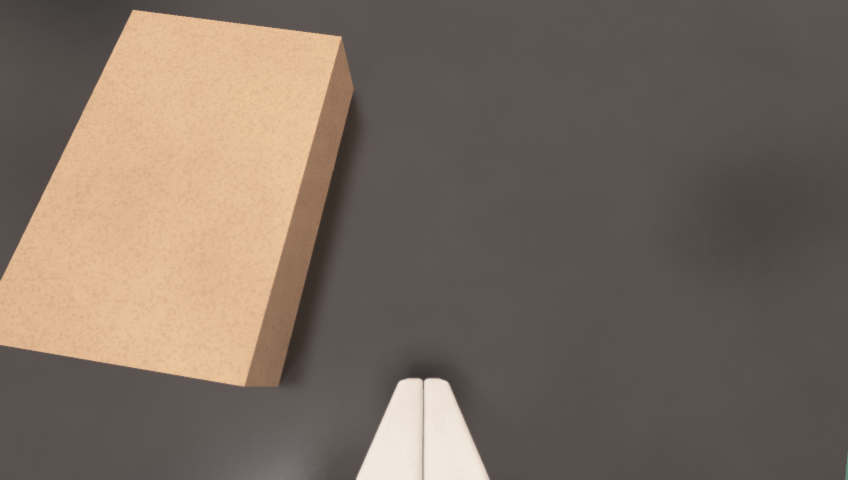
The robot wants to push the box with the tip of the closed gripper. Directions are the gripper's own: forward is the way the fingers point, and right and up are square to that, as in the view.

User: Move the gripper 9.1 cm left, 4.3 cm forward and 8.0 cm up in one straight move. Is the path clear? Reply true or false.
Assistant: false
